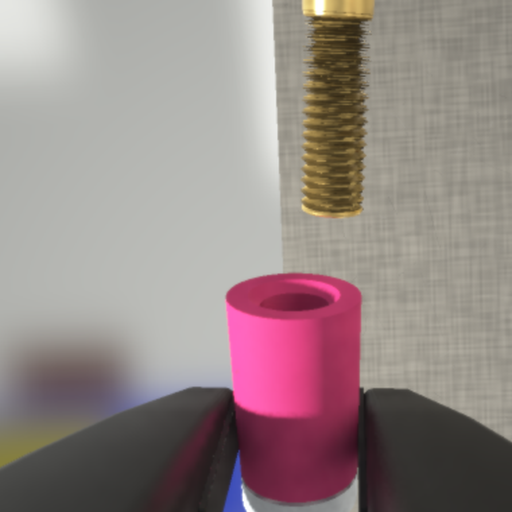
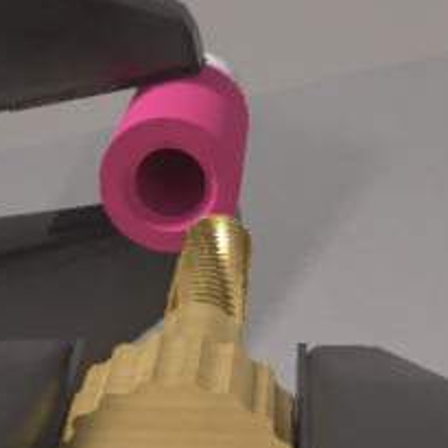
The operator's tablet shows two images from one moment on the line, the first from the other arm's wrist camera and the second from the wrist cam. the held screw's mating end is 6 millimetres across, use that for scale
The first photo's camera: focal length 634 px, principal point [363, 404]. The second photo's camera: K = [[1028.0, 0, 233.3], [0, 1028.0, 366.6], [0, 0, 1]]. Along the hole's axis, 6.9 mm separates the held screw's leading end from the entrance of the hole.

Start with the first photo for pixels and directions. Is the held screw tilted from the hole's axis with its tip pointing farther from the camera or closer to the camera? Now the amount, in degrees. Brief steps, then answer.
If it were straight, the held screw would be seen about 77° from end-on
It's seen about 76° from end-on
Its tail end leans 77 - 76 = 1° closer to the camera, so its tip points farther from the camera
=> Farther, 1°
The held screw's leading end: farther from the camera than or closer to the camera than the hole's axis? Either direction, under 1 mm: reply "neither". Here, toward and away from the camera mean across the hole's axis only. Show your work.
The first photo: tip at [332, 210], hole at [294, 294]
The second photo: tip at [218, 244], hole at [169, 187]
Let g be the gap along the axis, d the offset away from the first photo's camera, and s the offset to the right in the first photo
s ≈ 3.7 mm
In the first photo it looks 7.8 mm out along the axis: 0.94 g + 0.34 d - 0.01 s = 7.8
In the second photo it looks 5.3 mm across the axis (right is positive): 0.83 d + 0.55 s = 5.3
Solving: g = 6.9 mm, d = 3.9 mm
=> Farther
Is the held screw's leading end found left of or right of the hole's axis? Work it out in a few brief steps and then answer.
Tip at [332, 210], hole at [294, 294]
Gap along the axis ≈ 6.9 mm
Pushed straight in, it lands at [332, 280]
Its miss has a component of 38.0 px right
Scale that way ≈ 10.34 px/mm
Offset = 38.0 / 10.34 = 3.7 mm
=> Right
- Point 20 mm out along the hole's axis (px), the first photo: [286, 51]
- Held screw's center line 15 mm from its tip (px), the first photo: [337, 26]
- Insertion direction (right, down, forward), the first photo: [-0.03, 0.87, 0.50]
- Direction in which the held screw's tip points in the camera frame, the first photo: [-0.06, 0.86, 0.51]
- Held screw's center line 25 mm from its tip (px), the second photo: [189, 414]
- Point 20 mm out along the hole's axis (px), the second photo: [139, 284]
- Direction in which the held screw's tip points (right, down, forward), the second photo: [0.06, -0.54, 0.84]
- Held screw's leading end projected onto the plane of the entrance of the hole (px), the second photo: [223, 213]
